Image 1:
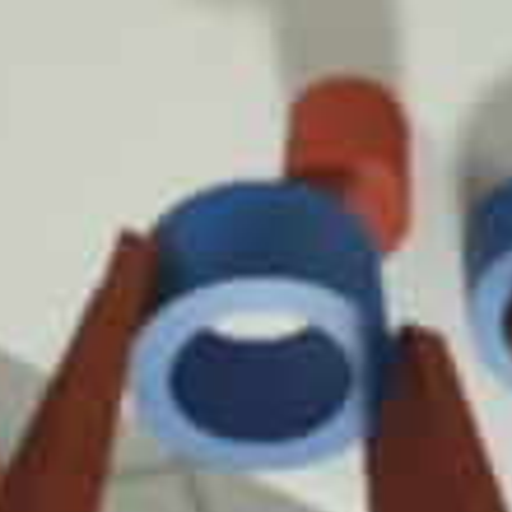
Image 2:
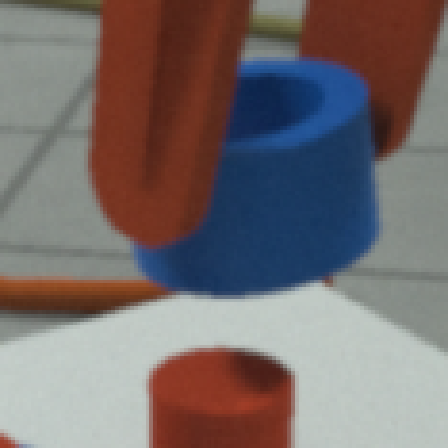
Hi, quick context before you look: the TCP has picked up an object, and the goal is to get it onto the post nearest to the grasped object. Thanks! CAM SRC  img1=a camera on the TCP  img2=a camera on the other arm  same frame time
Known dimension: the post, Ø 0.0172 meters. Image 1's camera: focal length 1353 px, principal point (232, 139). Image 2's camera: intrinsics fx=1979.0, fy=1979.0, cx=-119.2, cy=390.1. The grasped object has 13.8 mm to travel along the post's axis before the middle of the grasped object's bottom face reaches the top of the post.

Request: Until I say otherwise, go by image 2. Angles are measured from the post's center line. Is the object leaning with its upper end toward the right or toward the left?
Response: Its upper end is leaning toward the left.

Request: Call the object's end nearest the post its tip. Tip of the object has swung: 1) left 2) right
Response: 2

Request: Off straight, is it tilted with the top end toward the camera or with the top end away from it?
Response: Top toward

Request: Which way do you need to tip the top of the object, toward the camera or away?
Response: away

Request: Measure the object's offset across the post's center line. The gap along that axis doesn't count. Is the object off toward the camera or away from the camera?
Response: away from the camera

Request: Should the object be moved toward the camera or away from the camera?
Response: toward the camera

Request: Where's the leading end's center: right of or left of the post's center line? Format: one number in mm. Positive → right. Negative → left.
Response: 3.9

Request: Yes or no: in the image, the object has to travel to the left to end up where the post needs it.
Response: Yes

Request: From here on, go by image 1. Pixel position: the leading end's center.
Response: (257, 276)

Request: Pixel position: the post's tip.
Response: (343, 214)

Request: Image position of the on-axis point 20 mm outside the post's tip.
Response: (339, 308)

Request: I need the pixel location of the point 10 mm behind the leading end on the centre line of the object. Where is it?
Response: (259, 334)

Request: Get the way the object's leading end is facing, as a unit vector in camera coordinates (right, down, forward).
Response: [-0.01, -0.57, 0.82]

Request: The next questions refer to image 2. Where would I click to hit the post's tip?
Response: (221, 379)

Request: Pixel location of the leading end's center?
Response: (256, 241)

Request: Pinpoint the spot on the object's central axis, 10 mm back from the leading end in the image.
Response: (245, 165)

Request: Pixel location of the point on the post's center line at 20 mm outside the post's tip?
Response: (222, 223)

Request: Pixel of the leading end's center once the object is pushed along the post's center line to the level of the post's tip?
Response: (254, 345)

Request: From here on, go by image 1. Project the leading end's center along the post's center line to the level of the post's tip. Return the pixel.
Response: (265, 213)

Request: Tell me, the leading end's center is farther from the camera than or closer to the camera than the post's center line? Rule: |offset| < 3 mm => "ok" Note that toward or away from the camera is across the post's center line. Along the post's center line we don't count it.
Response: ok

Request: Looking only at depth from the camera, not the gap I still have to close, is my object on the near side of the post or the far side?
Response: It's on the far side.
